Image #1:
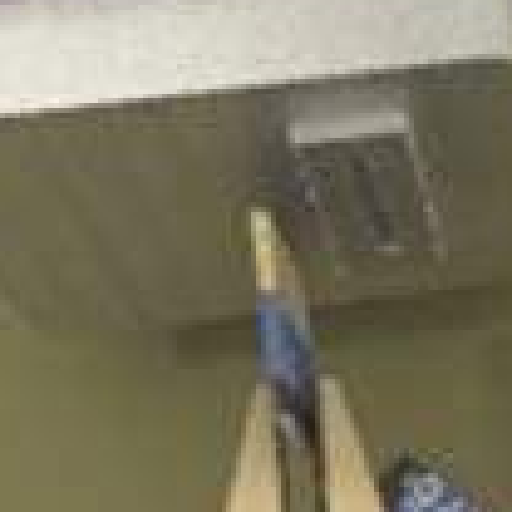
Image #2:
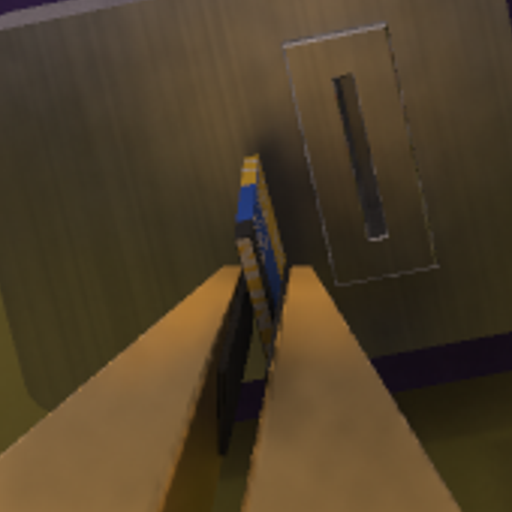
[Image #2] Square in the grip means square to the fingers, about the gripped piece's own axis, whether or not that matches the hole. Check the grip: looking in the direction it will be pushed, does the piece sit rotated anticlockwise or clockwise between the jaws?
It sits rotated anticlockwise between the jaws.
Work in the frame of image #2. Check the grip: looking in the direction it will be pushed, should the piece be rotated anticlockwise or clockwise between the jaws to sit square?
It should be rotated clockwise between the jaws.
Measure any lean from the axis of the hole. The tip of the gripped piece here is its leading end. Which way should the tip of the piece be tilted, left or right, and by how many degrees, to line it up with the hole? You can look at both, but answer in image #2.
Right, 3 degrees
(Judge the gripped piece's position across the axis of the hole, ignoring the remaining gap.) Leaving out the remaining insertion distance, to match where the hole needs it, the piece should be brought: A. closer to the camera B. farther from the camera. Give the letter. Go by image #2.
A
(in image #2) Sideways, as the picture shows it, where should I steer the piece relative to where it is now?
Further right
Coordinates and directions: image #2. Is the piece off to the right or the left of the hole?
It's off to the left.
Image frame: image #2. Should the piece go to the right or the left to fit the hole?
It should go to the right.
